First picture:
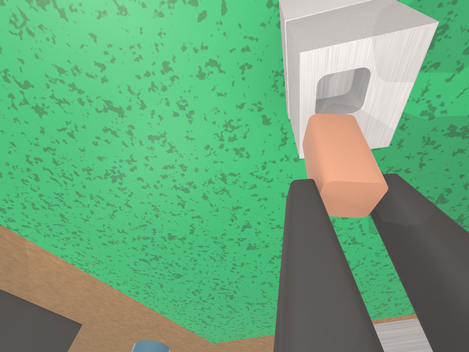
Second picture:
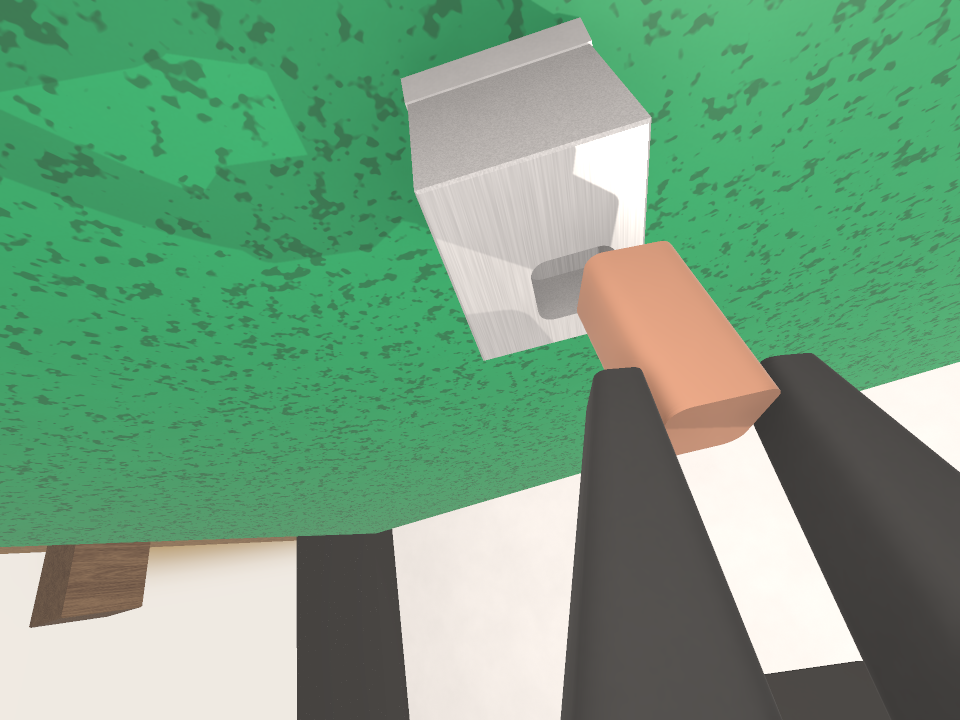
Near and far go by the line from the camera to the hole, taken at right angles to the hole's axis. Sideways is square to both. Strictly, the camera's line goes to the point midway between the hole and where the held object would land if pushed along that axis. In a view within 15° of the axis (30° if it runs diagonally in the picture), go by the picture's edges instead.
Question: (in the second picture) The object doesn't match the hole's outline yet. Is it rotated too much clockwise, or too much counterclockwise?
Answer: It's rotated too much clockwise.
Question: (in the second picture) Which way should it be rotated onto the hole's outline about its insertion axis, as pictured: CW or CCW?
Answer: CCW
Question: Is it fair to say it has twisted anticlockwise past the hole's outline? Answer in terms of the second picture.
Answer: No
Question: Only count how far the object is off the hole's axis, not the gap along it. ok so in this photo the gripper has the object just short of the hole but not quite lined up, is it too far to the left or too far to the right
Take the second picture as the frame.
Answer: too far to the right
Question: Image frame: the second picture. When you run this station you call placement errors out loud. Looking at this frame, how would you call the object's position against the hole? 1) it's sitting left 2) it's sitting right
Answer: 2
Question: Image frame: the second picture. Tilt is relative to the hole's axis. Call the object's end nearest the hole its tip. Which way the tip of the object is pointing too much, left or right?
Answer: It points too much to the left.
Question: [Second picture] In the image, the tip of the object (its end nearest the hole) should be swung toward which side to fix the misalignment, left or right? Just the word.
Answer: right
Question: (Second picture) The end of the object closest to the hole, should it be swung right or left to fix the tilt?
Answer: It should be swung right.
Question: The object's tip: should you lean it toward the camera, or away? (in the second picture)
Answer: away
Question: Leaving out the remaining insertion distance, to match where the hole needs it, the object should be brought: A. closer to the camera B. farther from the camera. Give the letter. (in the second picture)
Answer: B
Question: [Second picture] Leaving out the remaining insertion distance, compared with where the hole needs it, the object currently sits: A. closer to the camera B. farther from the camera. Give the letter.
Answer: A
